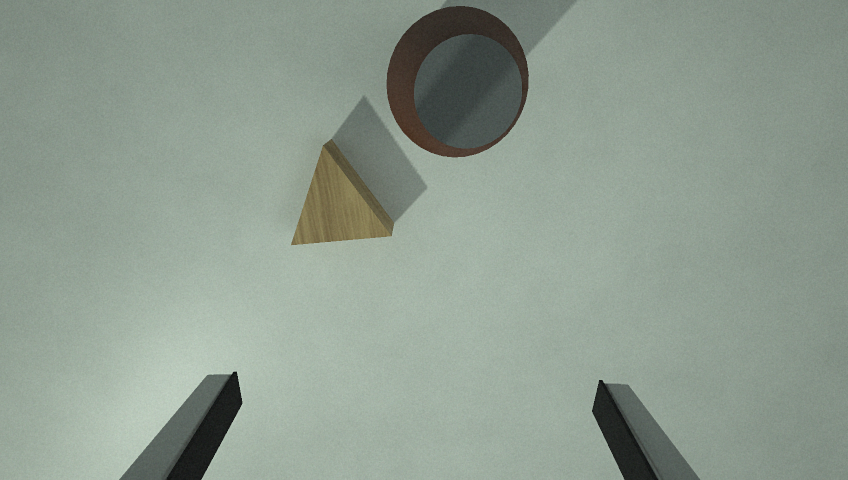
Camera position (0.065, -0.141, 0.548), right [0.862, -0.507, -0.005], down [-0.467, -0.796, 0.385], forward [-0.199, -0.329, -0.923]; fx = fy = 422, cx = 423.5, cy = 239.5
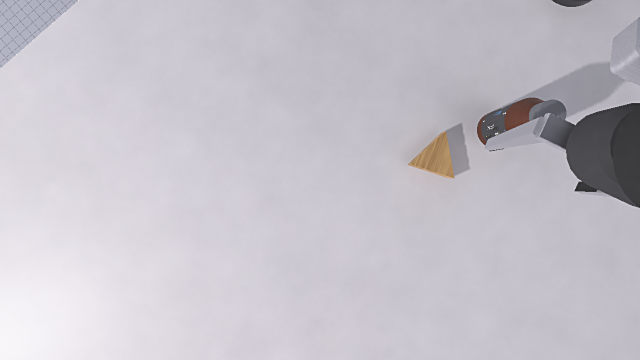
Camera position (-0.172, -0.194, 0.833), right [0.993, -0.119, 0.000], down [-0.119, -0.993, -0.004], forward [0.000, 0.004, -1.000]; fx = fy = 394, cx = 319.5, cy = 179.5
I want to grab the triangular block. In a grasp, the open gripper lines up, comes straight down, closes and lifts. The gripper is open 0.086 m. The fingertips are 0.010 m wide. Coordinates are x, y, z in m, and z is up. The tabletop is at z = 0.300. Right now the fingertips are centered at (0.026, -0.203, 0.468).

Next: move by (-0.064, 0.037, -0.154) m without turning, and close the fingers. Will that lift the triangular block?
No
